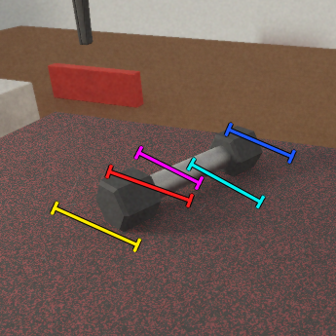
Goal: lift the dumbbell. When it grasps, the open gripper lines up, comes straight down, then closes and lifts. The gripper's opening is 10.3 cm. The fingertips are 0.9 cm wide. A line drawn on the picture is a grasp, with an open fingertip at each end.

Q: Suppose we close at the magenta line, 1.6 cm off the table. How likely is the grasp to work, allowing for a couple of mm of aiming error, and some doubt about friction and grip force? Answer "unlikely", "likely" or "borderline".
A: likely
